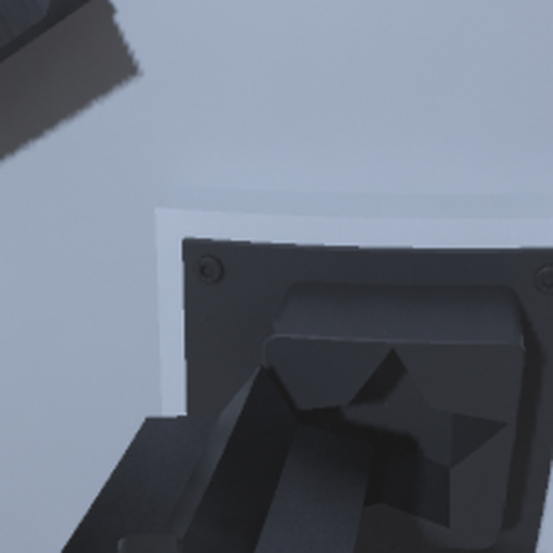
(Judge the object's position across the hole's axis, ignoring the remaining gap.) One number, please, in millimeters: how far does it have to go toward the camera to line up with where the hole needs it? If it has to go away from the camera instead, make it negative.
+5 mm
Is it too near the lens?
No
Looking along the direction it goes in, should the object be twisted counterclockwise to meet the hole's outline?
Yes.
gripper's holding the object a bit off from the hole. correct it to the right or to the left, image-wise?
to the right
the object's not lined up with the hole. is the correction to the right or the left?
to the right
